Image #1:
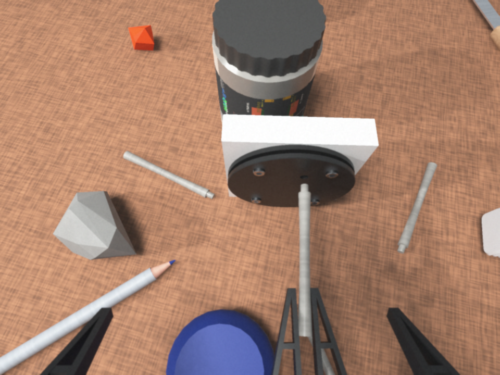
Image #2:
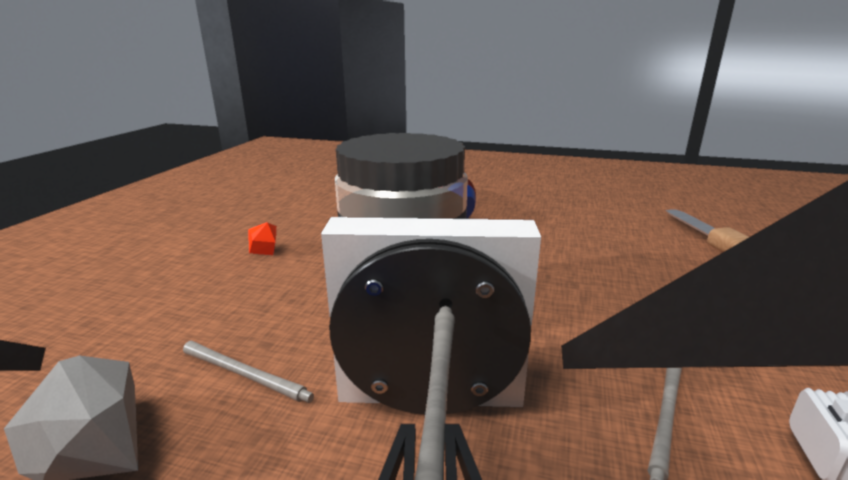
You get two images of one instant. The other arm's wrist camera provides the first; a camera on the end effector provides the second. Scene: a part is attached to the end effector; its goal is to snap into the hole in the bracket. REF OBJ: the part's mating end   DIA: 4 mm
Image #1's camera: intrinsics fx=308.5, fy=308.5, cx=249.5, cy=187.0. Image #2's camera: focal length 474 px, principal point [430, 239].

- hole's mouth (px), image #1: [304, 177]
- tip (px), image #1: [304, 185]
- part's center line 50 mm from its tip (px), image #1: [304, 284]
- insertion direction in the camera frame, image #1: [0.03, -0.92, 0.38]
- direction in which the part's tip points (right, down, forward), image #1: [0.07, -0.91, 0.40]
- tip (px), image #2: [445, 311]
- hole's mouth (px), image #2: [445, 304]
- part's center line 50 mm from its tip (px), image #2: [434, 423]
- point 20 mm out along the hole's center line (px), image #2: [445, 339]
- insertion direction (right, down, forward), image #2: [0.04, -0.41, 0.91]
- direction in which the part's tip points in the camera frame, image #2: [0.08, -0.39, 0.92]
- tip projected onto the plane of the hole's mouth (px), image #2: [445, 303]
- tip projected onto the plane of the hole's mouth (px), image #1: [304, 177]

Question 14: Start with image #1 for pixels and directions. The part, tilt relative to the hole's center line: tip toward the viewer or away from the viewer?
away

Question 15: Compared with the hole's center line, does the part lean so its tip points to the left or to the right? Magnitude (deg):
right, 2°

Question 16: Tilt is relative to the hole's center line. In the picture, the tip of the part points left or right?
right

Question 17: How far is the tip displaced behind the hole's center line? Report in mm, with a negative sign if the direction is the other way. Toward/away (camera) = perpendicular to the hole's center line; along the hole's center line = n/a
-0.1

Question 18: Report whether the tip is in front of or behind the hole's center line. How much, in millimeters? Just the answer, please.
in front, 0.1 mm

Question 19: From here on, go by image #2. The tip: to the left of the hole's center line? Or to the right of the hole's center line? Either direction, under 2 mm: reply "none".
none
